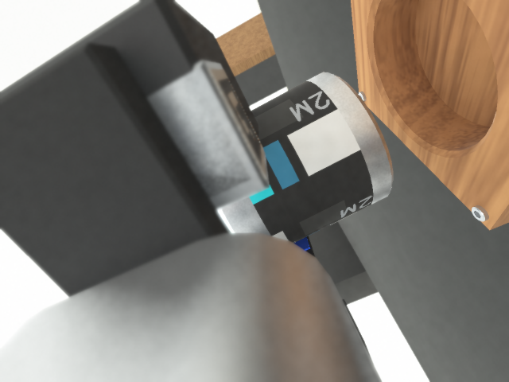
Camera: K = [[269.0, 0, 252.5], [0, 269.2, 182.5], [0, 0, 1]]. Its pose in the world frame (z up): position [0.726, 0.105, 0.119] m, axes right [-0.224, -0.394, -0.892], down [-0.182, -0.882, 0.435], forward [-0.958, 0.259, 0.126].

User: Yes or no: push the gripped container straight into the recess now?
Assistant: No. Tilt the gripped container's back end 3° away from the camera, pivoting on its leading end. Shift the gripped container 10.7 mm up in the image and 20.6 mm toward the camera. Then slide it straight in.

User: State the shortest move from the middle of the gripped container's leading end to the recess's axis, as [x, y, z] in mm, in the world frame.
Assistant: [22.9, 4.1, 0.0]

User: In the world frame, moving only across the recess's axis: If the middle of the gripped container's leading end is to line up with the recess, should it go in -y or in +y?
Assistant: +y

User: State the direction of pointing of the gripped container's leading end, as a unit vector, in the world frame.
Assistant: [-0.05, 0.04, -1.00]
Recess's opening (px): x=415, y=76
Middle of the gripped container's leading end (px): x=351, y=135
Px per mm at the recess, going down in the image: 2.6
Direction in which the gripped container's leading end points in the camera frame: [0.89, -0.46, -0.07]
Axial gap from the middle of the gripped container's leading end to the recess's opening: 25.1 mm
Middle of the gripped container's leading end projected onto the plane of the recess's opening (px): x=402, y=110
